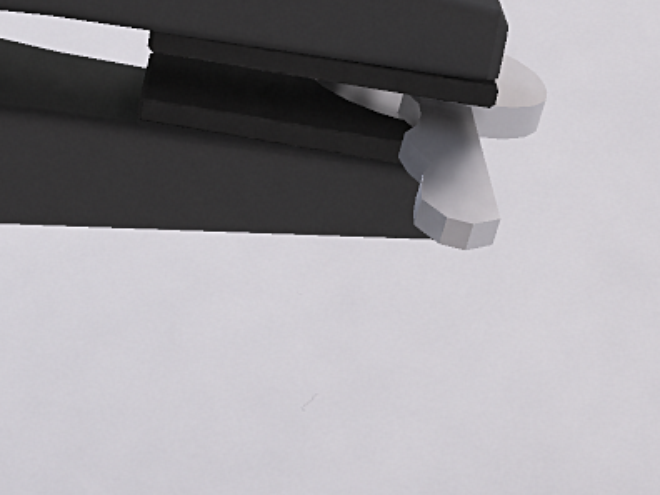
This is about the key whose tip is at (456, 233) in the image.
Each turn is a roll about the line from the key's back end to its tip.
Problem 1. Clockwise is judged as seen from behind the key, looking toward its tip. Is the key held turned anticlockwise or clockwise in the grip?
Anticlockwise

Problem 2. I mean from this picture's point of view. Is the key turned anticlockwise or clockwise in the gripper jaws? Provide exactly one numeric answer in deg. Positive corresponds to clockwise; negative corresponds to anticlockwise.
5

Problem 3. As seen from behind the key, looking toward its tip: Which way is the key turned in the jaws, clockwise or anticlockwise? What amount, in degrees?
Anticlockwise, 5°
